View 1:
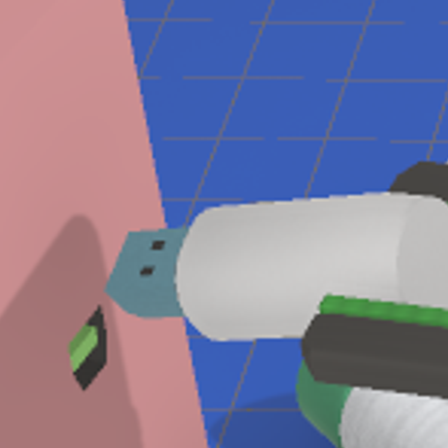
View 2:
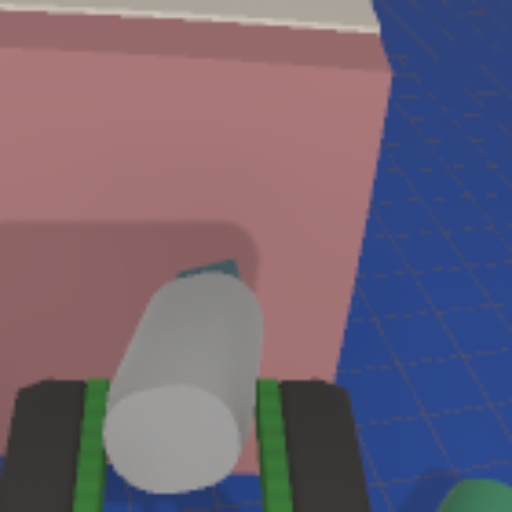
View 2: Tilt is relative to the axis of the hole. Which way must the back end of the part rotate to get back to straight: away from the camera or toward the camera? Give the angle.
Away from the camera, 18°
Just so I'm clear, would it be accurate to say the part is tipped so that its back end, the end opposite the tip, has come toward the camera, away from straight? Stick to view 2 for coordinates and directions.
Yes
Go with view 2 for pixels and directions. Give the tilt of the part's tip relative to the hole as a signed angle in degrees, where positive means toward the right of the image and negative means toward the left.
+5°
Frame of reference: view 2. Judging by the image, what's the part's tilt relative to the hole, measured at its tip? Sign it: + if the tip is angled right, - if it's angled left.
5°
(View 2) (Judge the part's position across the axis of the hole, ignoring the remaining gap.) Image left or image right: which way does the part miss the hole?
Image right
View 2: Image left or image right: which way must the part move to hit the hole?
Image left
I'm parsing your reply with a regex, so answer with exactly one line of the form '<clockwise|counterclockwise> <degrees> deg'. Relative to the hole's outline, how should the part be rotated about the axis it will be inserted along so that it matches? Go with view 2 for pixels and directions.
clockwise 21 deg
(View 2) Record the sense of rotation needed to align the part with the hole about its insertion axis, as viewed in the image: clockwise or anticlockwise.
clockwise
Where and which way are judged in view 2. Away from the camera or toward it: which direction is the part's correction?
Away from the camera.
